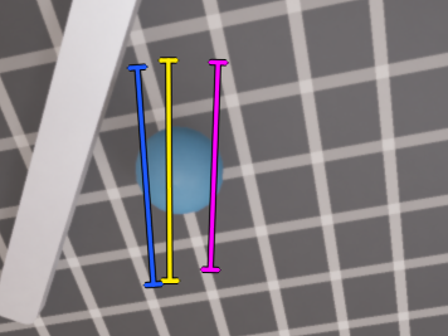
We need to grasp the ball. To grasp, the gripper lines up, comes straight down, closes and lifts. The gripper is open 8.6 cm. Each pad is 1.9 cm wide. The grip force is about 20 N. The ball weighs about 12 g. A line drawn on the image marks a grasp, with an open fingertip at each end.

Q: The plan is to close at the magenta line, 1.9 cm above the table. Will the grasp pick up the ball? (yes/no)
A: yes
